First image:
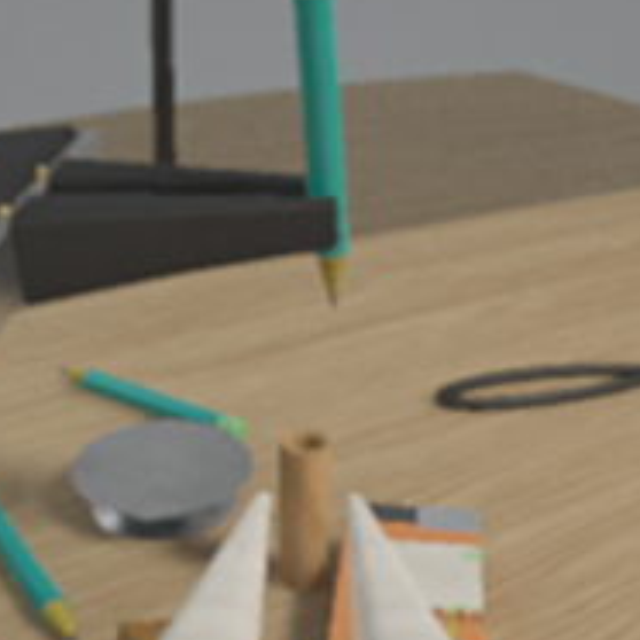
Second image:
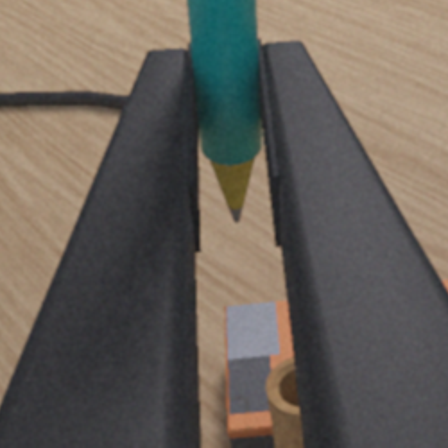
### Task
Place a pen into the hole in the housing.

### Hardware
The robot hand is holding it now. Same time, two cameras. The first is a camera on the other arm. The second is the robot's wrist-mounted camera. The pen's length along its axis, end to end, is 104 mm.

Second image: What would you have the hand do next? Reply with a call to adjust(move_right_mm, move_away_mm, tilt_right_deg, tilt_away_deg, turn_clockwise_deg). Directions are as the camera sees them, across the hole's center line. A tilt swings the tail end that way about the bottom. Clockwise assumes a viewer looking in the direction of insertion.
adjust(8.8, -7.4, -3, 5, 0)
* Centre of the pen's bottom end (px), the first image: [334, 308]
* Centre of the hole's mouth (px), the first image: [305, 440]
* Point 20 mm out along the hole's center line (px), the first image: [306, 382]
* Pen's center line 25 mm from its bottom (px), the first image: [328, 230]
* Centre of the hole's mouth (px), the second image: [304, 383]
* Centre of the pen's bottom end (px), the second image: [236, 221]
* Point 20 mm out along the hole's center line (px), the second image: [298, 321]
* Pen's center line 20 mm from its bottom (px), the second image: [230, 137]
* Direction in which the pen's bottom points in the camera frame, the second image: [0.03, 0.85, 0.53]
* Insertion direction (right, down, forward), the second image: [0.10, 0.88, 0.46]
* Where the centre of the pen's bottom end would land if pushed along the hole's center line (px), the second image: [258, 362]
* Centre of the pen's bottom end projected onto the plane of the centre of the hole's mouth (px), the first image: [330, 428]
